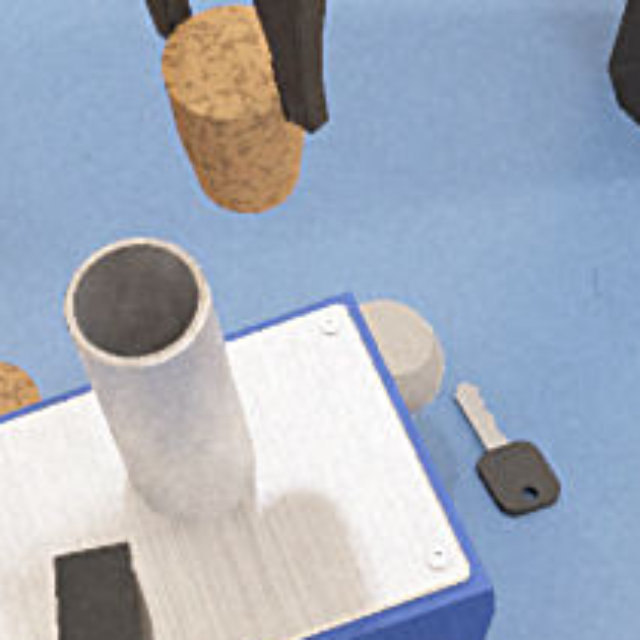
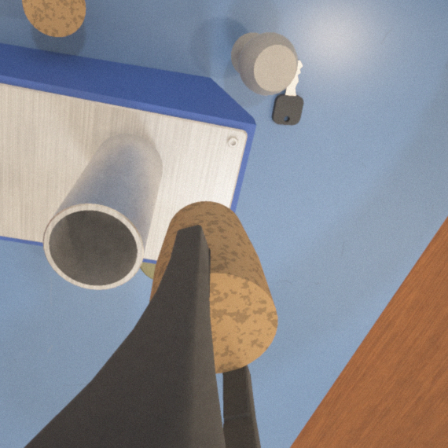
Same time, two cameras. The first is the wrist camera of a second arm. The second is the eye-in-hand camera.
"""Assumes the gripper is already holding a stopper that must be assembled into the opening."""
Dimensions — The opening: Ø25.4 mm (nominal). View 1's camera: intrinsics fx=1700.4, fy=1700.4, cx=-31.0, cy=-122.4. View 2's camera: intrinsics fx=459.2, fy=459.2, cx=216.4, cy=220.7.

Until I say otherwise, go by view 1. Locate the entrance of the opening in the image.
(135, 299)
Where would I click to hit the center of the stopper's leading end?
(248, 170)
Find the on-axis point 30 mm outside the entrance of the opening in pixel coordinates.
(105, 215)
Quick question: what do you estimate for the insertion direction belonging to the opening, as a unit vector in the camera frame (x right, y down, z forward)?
[0.25, 0.69, 0.68]
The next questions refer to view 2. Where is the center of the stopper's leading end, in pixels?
(205, 234)
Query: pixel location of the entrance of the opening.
(93, 249)
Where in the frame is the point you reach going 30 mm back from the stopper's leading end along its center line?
(210, 306)
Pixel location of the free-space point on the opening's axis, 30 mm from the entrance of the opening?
(65, 315)
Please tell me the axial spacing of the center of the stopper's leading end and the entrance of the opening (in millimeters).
7.2 mm
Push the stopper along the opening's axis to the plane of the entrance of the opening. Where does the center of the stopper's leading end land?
(205, 222)
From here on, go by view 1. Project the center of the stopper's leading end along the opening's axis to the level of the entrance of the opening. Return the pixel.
(253, 190)
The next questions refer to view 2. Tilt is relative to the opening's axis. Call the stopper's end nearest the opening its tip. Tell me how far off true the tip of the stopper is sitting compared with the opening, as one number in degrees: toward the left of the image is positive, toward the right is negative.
3°
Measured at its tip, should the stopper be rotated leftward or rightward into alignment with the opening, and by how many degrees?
Rightward, 3°
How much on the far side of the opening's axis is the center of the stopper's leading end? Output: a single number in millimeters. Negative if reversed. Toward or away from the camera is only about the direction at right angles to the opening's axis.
-16.5
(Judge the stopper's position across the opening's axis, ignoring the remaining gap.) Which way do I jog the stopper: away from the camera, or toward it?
away
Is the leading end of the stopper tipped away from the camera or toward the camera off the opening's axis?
toward
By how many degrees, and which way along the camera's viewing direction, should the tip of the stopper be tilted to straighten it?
2° away from the camera
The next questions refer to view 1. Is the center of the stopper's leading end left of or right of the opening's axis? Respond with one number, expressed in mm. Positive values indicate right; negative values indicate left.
+28.8
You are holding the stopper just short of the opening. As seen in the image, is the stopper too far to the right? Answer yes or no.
Yes
